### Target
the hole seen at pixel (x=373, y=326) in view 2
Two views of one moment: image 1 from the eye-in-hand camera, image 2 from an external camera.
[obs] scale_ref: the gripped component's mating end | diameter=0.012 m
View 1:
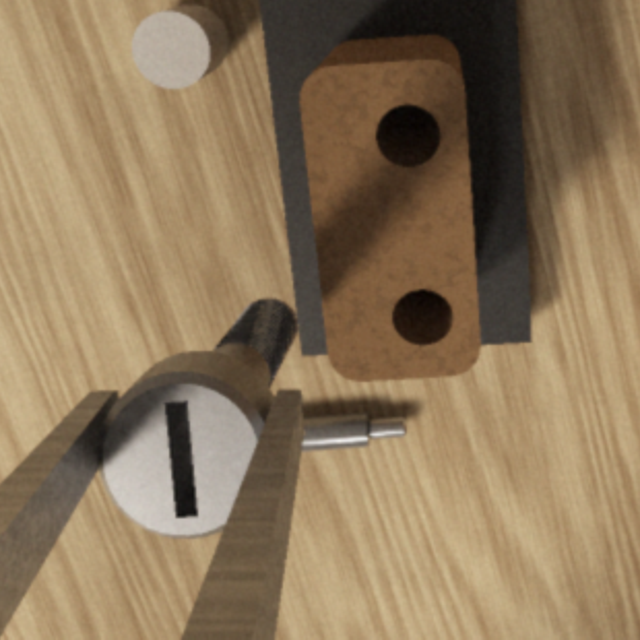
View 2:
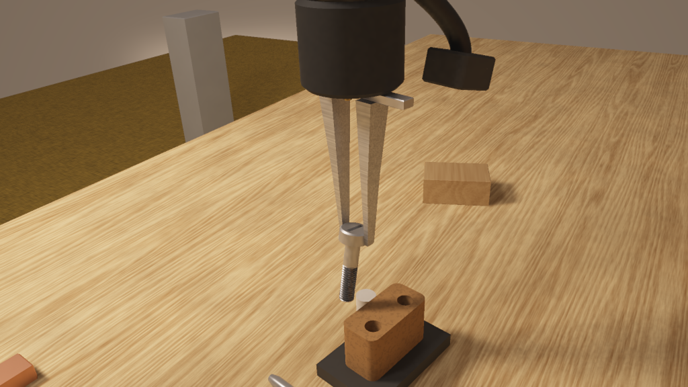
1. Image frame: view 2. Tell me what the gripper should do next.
Tilt the gripped component's back end 7.8° to the left and 6.4° nearer to the camera, pivoting on its leading end. Move the gripped component 19.9 mm to the right and 23.7 mm nearer to the camera. Then slide it straight in.
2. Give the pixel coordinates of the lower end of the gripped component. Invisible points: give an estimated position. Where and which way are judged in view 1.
(269, 325)
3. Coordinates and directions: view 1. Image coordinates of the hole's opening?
(422, 317)
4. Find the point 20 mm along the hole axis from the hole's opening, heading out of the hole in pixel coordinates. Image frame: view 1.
(420, 364)
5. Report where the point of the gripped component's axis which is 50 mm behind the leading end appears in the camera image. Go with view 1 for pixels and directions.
(204, 425)
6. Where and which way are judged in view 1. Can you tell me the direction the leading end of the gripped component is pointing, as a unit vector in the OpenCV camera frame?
[-0.01, -0.07, 1.00]
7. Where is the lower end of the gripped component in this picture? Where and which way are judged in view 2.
(346, 298)
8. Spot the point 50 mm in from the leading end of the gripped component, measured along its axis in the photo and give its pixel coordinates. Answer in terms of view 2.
(353, 241)
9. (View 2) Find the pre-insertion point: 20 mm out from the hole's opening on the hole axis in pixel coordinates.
(372, 305)
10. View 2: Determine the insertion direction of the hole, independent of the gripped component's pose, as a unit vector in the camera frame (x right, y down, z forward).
[0.04, 0.88, 0.46]
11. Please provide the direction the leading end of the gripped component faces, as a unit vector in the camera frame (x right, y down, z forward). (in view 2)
[-0.10, 0.93, 0.36]
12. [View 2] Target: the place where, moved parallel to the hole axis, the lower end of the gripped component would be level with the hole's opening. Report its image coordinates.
(346, 306)
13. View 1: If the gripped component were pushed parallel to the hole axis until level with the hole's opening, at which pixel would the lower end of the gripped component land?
(276, 308)
